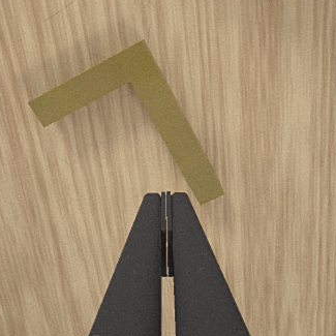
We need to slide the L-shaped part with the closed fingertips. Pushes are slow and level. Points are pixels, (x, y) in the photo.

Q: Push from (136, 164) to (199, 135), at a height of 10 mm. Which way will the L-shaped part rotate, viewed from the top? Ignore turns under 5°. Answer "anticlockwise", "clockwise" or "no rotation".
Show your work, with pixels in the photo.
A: In the photo, it goes mostly right.
The center of mass is at (141, 112).
The push's line passes below the center of mass.
Pushing right, below the center of mass, turns it counterclockwise.
Answer: anticlockwise
